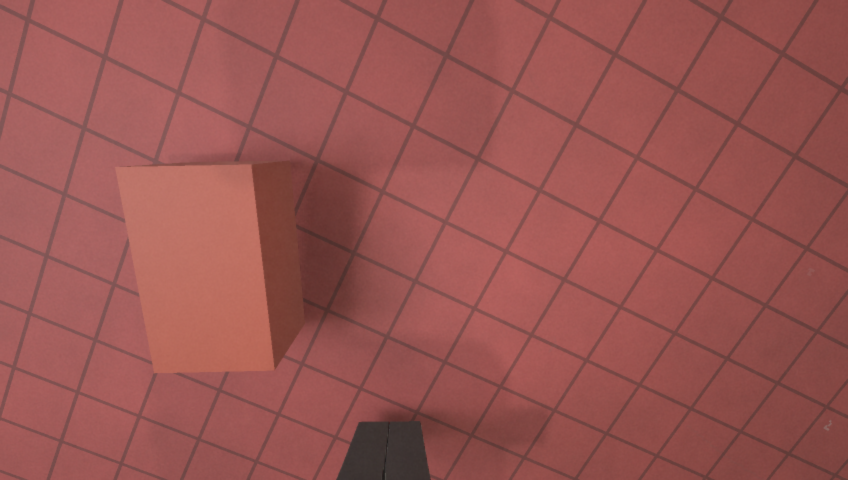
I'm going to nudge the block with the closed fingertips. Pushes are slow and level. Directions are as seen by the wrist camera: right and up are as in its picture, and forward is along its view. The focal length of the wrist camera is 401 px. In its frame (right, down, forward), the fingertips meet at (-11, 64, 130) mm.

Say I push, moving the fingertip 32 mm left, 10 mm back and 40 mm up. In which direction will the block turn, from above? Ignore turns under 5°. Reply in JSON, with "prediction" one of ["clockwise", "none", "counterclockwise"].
{"prediction": "none"}
